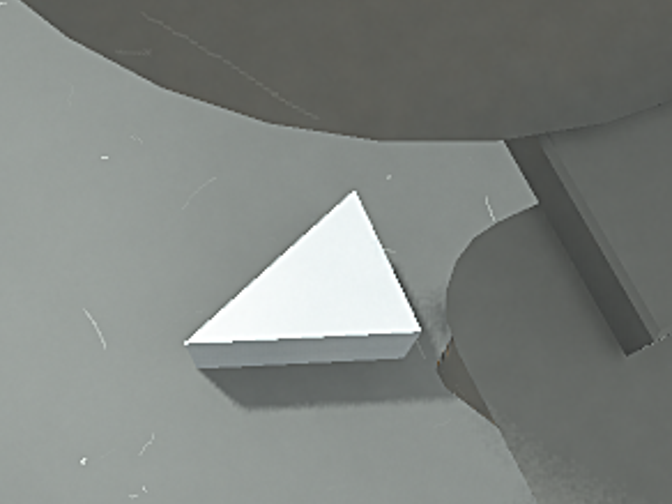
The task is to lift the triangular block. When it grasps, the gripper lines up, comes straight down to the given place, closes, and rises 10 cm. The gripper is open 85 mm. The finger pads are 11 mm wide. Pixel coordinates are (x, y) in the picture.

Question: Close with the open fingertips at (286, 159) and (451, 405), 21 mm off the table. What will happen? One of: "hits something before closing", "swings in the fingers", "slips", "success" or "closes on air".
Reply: success
